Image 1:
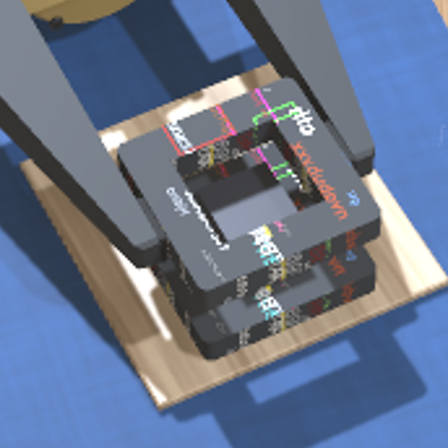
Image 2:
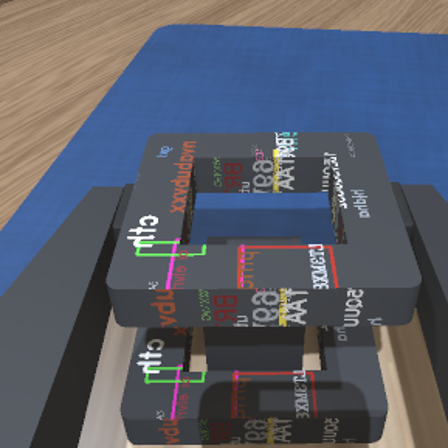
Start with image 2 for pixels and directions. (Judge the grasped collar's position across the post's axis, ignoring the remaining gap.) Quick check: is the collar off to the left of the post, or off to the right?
It's off to the right.

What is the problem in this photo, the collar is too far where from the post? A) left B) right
B

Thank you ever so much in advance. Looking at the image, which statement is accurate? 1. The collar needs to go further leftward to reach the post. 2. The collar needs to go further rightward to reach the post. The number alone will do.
1

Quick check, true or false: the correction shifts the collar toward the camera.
True
